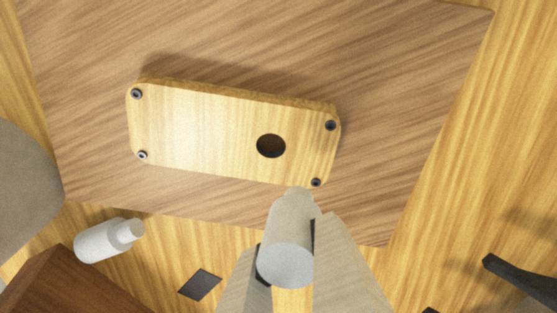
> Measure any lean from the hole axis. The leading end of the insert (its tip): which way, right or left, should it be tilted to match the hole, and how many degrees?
Left, 4°

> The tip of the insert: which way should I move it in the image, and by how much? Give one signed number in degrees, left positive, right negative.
4°

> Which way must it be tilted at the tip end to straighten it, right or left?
left

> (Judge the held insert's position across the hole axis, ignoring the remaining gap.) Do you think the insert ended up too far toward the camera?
No

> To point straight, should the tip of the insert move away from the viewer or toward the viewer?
toward

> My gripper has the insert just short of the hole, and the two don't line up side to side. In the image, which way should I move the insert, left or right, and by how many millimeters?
Left, 14.8 mm
